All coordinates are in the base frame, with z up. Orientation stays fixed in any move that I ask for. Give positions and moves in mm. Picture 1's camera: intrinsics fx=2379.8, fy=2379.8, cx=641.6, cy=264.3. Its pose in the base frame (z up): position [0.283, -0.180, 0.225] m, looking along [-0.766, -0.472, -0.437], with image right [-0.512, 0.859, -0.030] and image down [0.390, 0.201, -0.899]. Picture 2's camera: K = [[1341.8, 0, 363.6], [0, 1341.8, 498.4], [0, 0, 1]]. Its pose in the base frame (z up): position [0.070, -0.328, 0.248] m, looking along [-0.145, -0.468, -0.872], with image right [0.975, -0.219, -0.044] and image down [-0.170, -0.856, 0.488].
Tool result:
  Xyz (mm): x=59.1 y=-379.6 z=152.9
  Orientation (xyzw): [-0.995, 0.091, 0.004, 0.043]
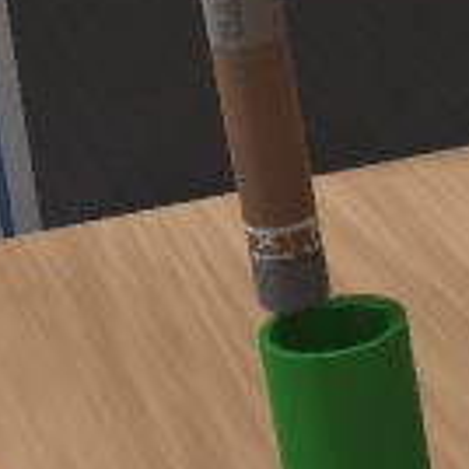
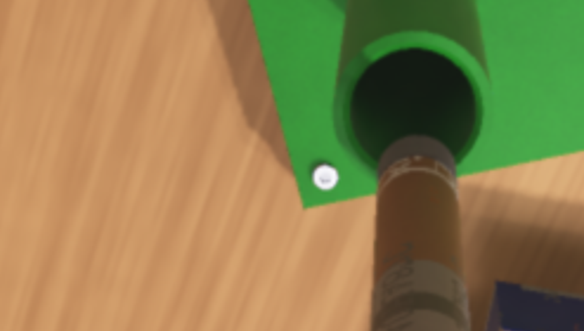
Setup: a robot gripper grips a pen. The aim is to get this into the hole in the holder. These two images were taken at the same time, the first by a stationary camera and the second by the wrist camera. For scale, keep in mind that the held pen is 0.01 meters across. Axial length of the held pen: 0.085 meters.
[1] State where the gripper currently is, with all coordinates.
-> x=59.1 y=-379.6 z=152.9
